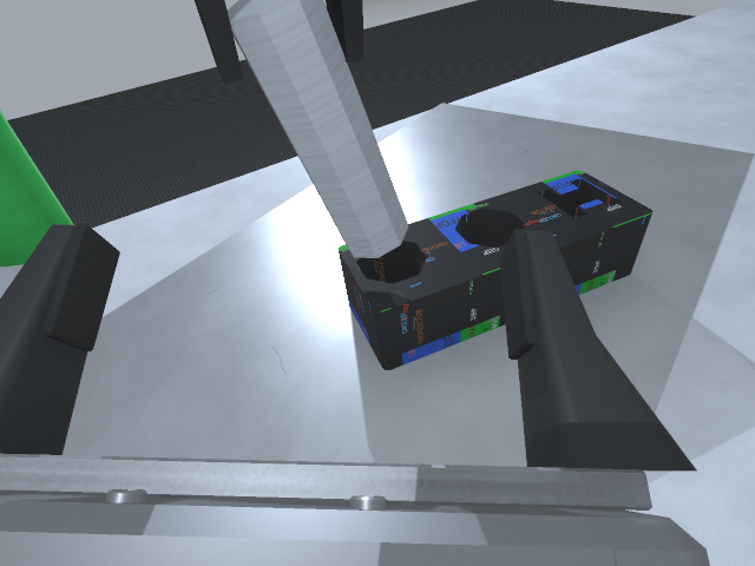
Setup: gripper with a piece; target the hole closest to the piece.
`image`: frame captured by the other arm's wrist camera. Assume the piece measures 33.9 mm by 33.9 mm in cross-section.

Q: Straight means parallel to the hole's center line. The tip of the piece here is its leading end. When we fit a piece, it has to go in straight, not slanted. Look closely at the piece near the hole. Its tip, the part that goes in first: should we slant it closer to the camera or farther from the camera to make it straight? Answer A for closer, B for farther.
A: A

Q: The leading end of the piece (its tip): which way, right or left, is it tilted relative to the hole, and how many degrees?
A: Right, 13°

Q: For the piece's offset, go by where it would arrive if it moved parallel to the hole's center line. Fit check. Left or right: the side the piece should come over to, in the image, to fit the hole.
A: Right
